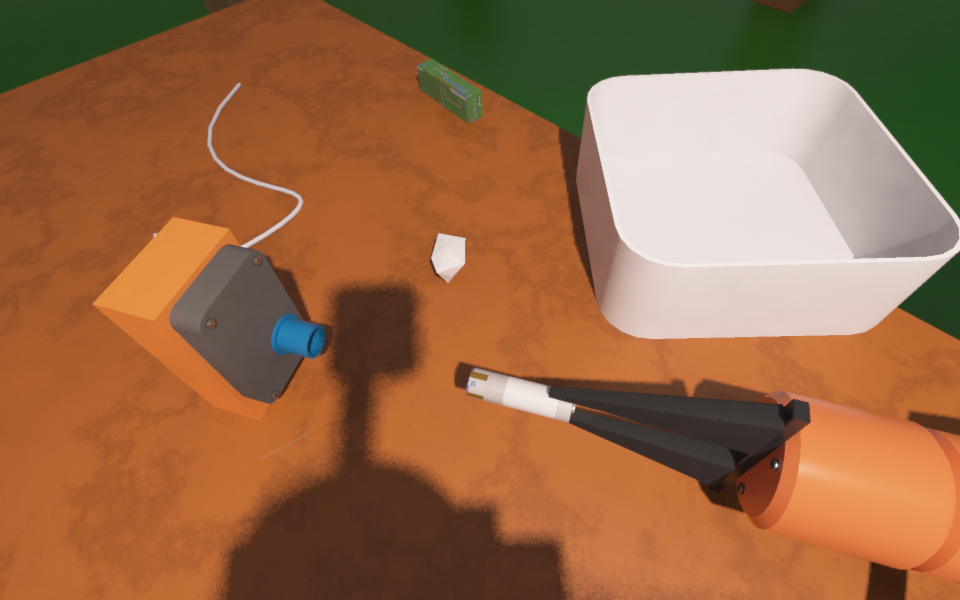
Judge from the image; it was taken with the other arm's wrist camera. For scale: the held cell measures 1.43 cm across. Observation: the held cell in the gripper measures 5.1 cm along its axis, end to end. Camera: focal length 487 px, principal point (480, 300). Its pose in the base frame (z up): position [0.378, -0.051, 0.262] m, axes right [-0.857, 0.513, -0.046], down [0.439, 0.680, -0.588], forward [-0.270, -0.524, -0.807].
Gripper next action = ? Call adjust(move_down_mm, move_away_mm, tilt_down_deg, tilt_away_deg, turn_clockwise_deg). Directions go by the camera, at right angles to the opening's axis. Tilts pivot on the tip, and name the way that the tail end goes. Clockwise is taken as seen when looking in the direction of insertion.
adjust(-0.1, 0.1, 0, 0, 0)

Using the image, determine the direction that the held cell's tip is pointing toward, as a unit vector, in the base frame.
[0.67, -0.74, 0.00]

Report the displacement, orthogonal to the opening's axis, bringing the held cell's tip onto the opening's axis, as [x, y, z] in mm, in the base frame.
[-0.1, -0.1, -0.1]
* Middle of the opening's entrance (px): (316, 342)
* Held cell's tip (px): (470, 381)
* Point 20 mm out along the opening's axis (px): (350, 350)
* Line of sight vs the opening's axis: 61°
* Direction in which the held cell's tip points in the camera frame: [-0.96, -0.21, 0.21]

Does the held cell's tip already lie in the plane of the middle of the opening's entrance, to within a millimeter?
No
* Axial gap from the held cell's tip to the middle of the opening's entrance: 85.1 mm
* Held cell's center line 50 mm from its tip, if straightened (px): (572, 407)
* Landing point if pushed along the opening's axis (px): (316, 342)
